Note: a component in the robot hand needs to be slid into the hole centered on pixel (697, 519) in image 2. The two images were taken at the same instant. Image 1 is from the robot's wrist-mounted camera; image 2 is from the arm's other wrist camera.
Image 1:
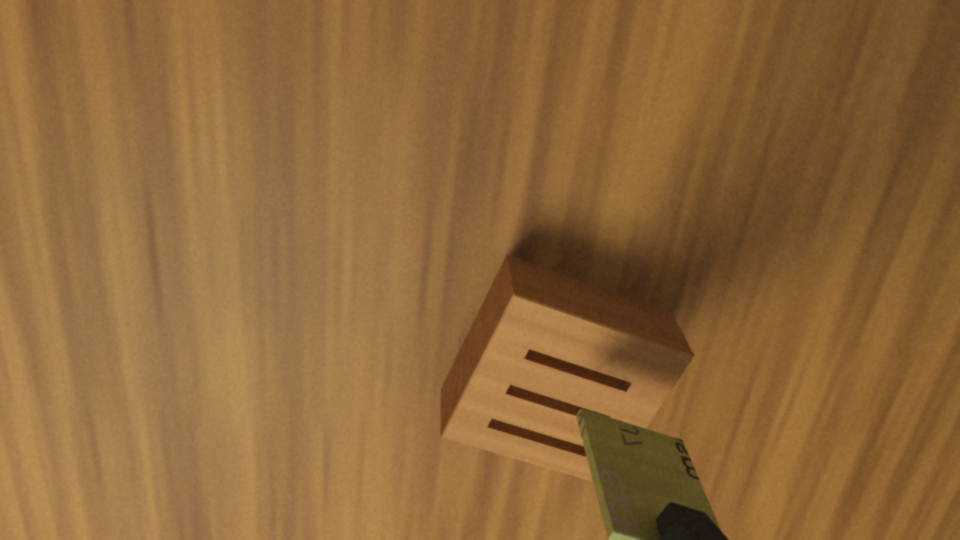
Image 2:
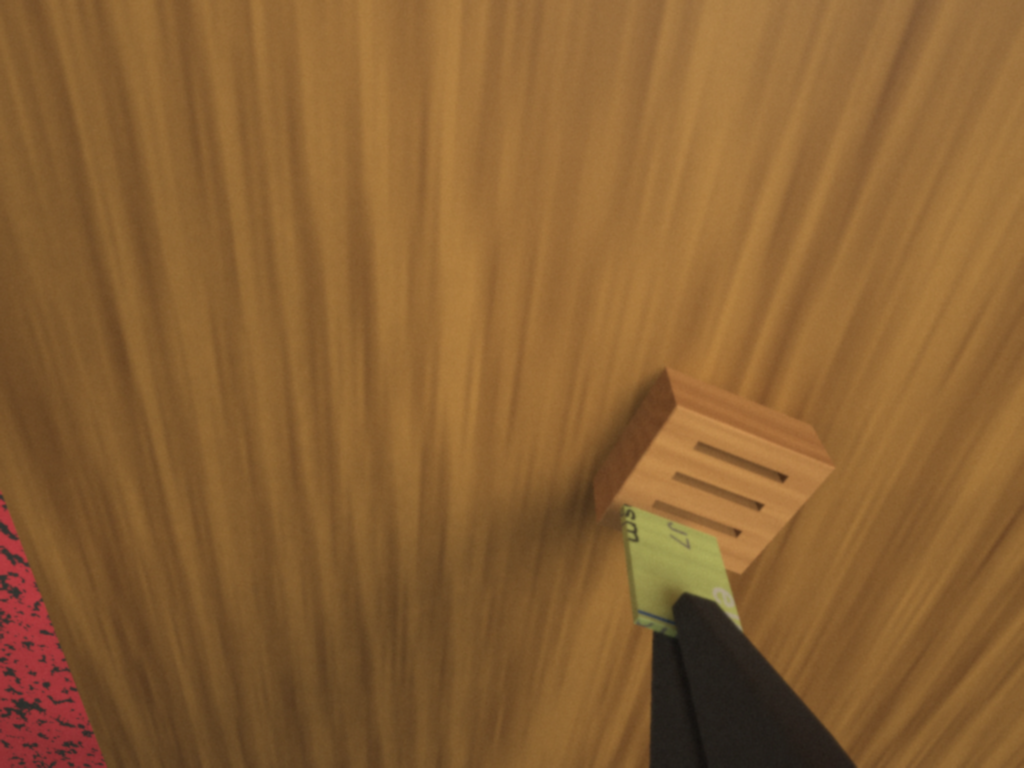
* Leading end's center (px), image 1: [629, 427]
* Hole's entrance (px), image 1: [578, 371]
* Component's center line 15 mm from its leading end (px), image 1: [647, 480]
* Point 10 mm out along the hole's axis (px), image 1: [587, 400]
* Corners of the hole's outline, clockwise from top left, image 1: [529, 349], [632, 383], [626, 392], [523, 358]
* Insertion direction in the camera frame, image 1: [-0.05, -0.47, 0.88]
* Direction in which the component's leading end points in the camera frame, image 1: [-0.05, -0.48, 0.88]
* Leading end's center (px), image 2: [668, 522]
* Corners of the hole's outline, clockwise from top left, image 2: [656, 499], [742, 531], [736, 538], [650, 506]
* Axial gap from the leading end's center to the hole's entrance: 9.7 mm
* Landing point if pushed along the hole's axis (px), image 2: [662, 494]
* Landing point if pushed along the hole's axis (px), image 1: [619, 398]

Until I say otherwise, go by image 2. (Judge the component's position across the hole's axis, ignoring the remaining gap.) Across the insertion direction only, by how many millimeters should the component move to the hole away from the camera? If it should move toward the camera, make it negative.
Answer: +10.0 mm
